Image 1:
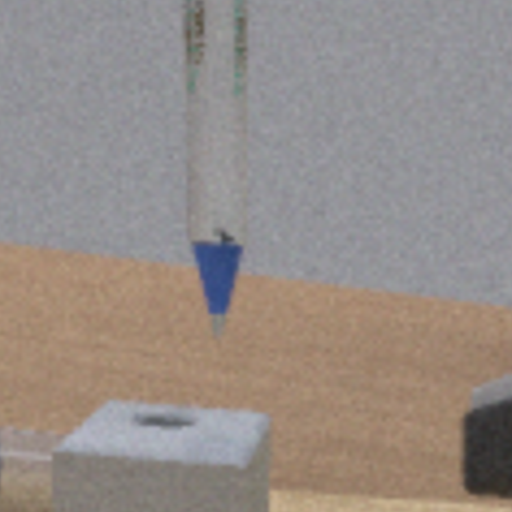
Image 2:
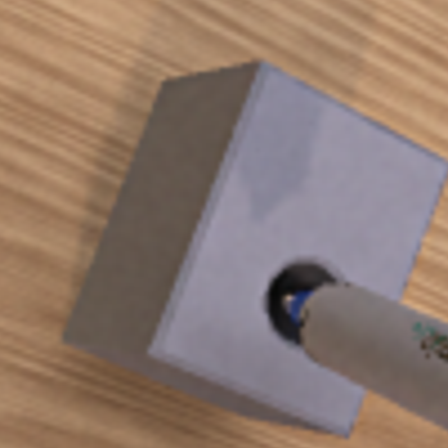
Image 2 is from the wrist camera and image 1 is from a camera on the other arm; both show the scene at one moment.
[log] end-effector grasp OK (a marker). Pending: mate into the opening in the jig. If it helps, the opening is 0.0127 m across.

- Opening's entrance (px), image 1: (163, 419)
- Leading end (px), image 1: (218, 337)
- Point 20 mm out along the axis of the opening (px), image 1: (164, 317)
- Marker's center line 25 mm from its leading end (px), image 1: (217, 204)
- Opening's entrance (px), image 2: (308, 303)
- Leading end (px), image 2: (287, 300)
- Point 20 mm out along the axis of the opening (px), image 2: (366, 307)
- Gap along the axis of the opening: 17 mm
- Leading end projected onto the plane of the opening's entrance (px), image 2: (242, 297)
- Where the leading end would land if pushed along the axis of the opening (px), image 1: (216, 420)
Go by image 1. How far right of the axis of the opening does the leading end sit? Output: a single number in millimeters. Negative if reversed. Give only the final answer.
10
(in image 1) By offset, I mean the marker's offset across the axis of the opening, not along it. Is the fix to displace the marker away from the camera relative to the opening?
No
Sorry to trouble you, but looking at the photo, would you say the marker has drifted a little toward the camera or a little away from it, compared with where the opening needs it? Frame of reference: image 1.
away
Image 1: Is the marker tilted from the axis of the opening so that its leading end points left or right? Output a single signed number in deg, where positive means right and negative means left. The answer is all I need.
1
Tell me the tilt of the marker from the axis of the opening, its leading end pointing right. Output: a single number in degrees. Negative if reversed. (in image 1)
1
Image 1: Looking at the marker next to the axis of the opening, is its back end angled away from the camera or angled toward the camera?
Away
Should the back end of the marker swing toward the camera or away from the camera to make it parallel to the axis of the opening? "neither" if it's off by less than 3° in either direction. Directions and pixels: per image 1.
Toward
